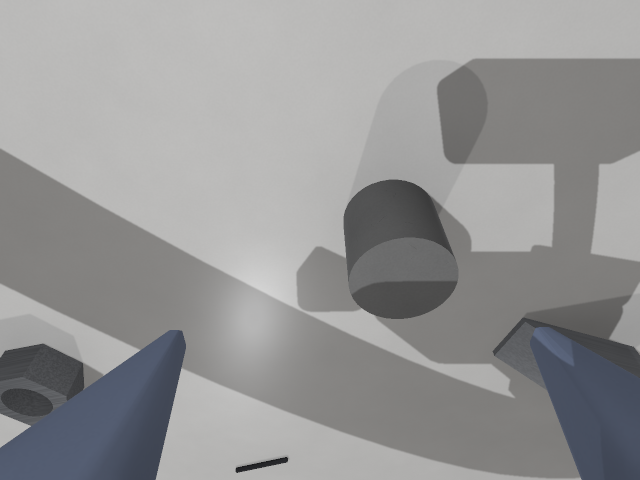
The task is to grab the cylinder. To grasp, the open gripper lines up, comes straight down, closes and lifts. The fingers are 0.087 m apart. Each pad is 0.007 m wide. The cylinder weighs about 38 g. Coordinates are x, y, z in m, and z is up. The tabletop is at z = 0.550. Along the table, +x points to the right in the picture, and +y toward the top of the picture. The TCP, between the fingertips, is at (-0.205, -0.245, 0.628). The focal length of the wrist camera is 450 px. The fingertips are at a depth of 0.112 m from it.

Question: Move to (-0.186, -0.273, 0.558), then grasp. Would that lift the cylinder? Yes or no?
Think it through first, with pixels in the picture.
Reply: Open fingertips: (283, 251) and (494, 249)
Their height above the table: 0.008 m
Way in: clear.
The fingers overlap it by 0.030 m from their tips.
Width at the pads: 0.036 m
Once gripped, the pads press on it about 10° from head-on.
Weight: about 38 g
Center of mass: (395, 247), 0.010 m horizontally from the middle of where it's gripped
The pads can hold that.
Answer: Yes

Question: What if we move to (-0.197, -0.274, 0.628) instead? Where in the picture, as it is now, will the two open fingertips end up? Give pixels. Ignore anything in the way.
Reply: (231, 406) and (531, 403)

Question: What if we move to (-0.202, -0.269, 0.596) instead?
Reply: (230, 313) and (485, 311)

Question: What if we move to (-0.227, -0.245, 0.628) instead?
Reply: (97, 338) and (446, 335)
